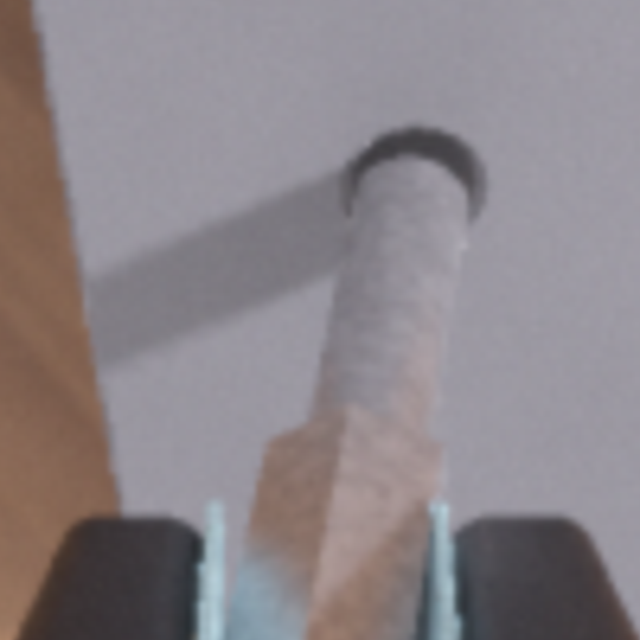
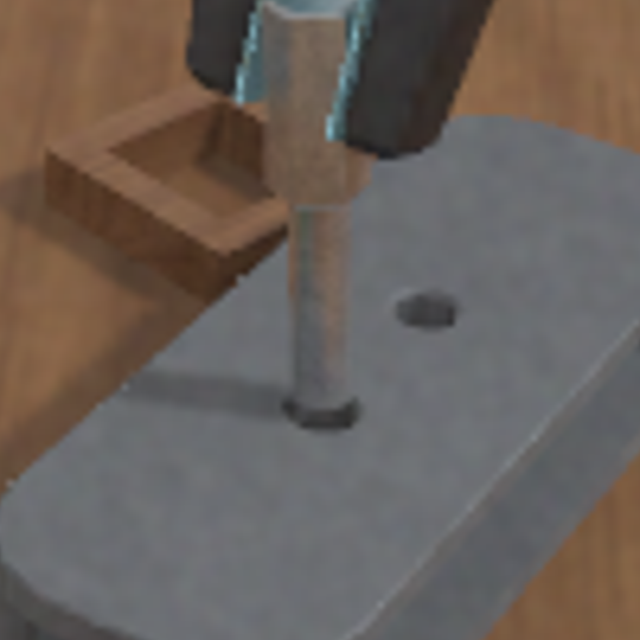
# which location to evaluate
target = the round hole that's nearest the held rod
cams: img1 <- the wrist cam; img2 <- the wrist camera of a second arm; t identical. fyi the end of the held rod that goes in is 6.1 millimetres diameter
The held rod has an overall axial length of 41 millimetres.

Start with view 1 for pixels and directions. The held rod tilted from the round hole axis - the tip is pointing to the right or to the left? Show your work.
Tip at [411, 205]
30 mm back along its center line: [339, 585]
If it were straight, that would be at [431, 588]
The difference has a component of 90.8 px to the left
At about 21.96 px/mm, that's 90.8 / 21.96 = 4.1 mm
Its tail end leans asin(4.1 / 30) = 8° that way, so its tip points to the right
Final answer: right

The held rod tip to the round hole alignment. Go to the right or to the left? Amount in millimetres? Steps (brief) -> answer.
Tip at [411, 205], round hole at [413, 188]
Gap along the axis ≈ 1.6 mm
Pushed straight in, it lands at [410, 187]
Its miss has a component of 2.7 px to the left
Scale that way ≈ 18.89 px/mm
Offset = 2.7 / 18.89 = 0.1 mm
Final answer: 0.1 mm right

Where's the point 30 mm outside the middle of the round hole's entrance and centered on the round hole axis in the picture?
[433, 566]

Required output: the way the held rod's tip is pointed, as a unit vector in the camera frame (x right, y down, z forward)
[0.13, -0.64, 0.76]

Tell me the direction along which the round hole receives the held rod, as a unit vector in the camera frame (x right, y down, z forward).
[-0.01, -0.64, 0.76]

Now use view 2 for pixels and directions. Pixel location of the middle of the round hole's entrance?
[322, 408]

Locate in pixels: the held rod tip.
[322, 395]

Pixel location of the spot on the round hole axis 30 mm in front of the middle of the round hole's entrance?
[354, 140]

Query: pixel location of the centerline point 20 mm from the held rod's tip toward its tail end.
[319, 210]

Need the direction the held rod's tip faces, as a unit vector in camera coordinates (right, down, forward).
[0.04, 0.79, 0.61]

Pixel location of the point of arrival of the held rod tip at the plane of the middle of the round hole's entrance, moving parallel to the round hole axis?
[321, 408]

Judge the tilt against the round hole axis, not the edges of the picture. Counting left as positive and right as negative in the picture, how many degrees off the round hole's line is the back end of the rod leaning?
7°

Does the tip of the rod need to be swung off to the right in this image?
No.
